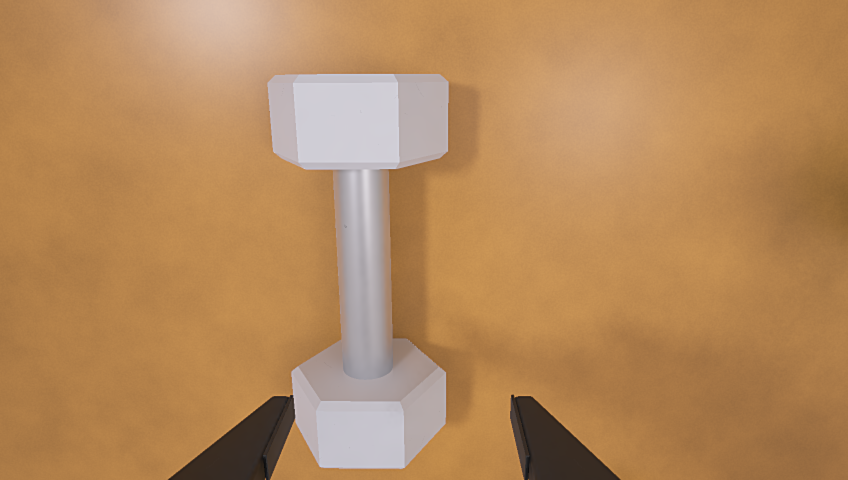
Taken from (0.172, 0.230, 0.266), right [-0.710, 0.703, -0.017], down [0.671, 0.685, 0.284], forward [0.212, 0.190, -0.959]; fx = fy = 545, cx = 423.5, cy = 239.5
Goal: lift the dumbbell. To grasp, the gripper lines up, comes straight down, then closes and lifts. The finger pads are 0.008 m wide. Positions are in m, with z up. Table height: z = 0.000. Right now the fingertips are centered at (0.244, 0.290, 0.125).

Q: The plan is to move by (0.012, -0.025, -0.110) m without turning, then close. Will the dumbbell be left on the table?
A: No
